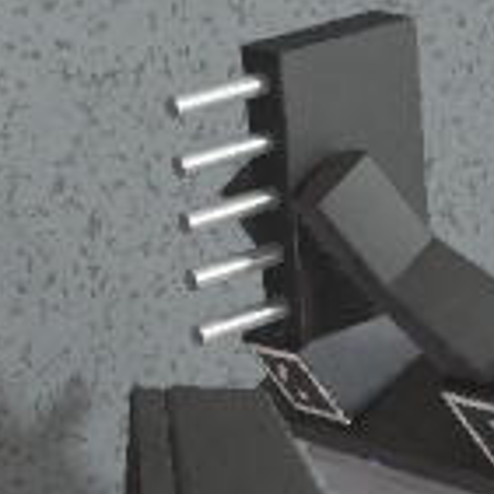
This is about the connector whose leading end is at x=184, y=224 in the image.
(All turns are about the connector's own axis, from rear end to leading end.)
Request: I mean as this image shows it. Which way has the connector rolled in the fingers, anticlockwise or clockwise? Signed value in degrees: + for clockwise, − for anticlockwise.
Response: +7
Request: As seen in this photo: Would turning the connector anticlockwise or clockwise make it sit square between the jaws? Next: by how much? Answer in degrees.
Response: 7° anticlockwise
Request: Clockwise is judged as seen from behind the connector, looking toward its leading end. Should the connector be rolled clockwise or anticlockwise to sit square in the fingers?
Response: clockwise
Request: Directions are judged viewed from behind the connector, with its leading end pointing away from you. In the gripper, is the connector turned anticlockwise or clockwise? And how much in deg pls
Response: 7° anticlockwise
